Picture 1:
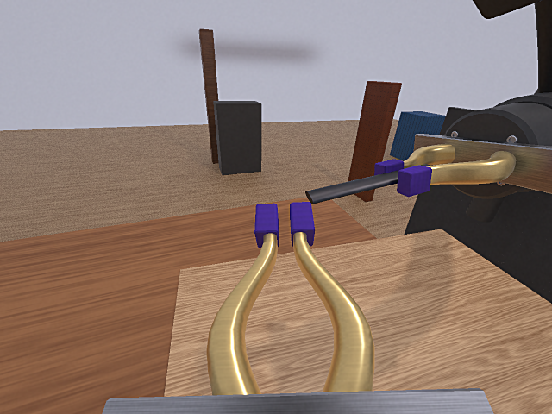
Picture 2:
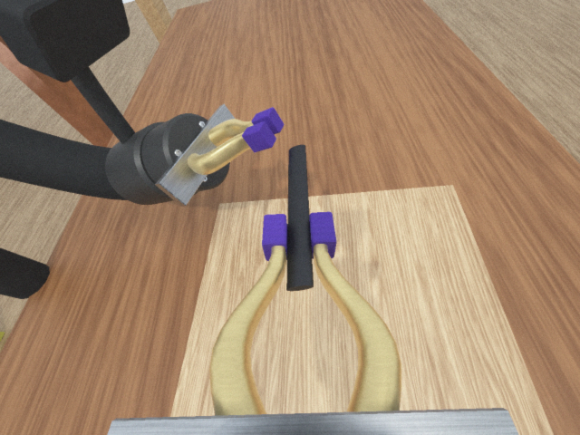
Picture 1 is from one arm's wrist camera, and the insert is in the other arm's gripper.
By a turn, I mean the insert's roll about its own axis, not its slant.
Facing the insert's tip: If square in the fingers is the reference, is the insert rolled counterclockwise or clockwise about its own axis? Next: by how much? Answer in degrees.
clockwise, 19 degrees

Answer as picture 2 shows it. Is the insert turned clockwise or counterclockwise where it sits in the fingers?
counterclockwise

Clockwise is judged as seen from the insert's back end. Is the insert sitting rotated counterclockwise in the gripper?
yes

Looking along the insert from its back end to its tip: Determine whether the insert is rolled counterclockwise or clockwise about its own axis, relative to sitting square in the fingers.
counterclockwise
